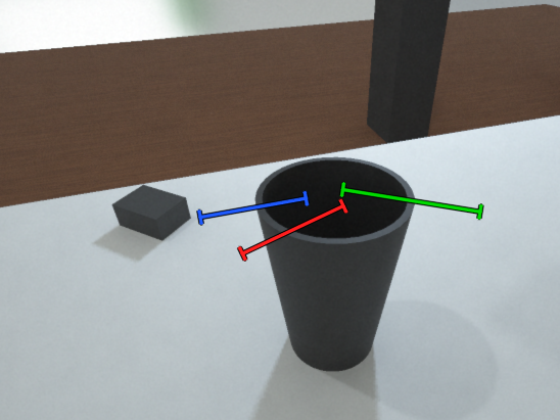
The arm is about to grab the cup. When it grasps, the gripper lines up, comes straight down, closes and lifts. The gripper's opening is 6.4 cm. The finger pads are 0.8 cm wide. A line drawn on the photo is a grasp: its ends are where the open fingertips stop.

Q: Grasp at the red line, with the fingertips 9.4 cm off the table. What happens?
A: It's held firmly, and lifts cleanly.
